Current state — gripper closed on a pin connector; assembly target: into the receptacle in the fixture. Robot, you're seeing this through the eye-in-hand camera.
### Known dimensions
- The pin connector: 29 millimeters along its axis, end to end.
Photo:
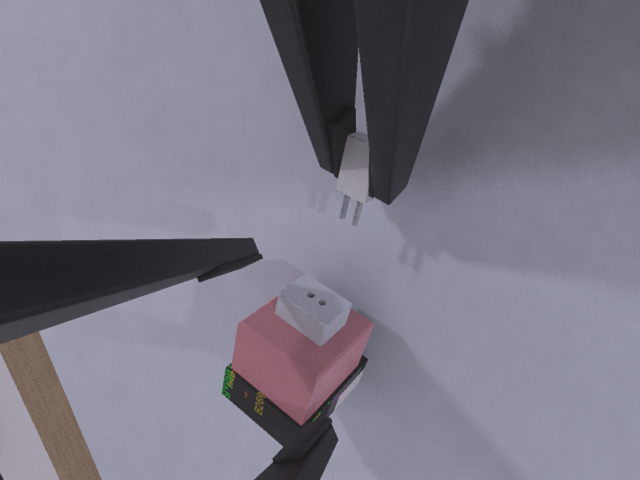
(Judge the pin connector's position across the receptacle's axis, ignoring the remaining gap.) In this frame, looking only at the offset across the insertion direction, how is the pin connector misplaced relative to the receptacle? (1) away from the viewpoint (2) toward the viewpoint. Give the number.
1
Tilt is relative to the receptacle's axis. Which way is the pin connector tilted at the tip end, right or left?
Right
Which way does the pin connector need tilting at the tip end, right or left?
Left
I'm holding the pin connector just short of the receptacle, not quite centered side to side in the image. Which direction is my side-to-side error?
Rightward.
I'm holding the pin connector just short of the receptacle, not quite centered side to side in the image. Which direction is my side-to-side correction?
Leftward.
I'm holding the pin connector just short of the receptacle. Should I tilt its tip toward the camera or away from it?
Away from the camera.
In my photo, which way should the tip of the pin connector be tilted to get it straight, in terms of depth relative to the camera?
Away from the camera
